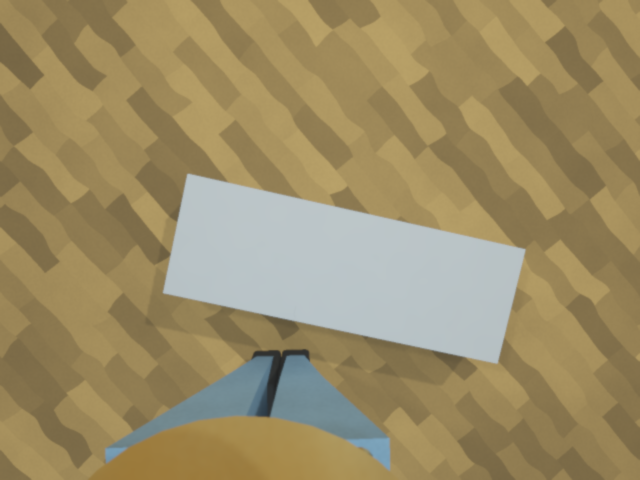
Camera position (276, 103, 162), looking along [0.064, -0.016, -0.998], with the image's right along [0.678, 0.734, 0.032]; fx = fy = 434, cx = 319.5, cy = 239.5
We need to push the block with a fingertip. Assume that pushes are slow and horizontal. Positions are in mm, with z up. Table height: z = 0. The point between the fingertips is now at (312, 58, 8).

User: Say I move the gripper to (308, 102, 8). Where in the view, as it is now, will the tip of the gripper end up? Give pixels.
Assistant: (364, 283)

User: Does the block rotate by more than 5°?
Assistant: Yes.

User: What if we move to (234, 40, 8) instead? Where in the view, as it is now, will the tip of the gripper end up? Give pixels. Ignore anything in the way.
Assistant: (90, 249)

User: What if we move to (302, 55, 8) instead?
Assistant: (257, 357)
